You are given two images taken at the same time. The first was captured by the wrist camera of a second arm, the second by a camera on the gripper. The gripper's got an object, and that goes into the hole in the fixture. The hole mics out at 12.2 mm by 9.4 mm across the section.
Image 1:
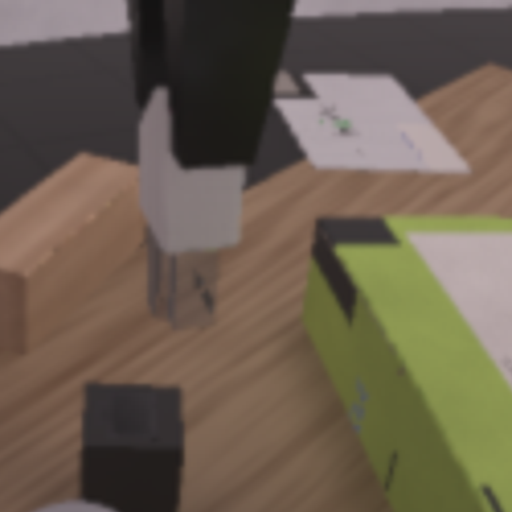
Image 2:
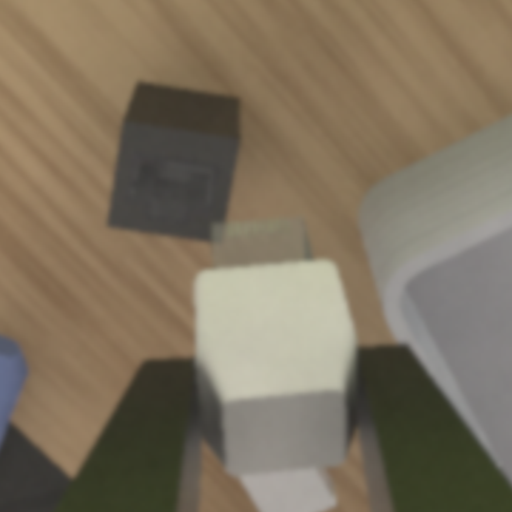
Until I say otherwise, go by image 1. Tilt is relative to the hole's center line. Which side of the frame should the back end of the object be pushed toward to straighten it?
Right
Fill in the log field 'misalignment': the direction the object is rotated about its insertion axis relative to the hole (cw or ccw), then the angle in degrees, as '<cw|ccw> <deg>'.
ccw 13
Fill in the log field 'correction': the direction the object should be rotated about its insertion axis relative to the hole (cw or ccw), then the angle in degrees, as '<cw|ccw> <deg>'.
cw 13
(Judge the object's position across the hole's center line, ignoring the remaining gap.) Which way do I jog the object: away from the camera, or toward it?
away
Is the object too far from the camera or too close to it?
Too close to the camera, by 11 mm.
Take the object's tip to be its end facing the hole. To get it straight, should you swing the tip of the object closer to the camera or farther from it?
closer
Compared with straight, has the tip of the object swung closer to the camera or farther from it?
farther
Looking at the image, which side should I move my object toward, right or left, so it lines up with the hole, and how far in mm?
Left, 7 mm
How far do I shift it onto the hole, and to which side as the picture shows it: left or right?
7 mm to the left
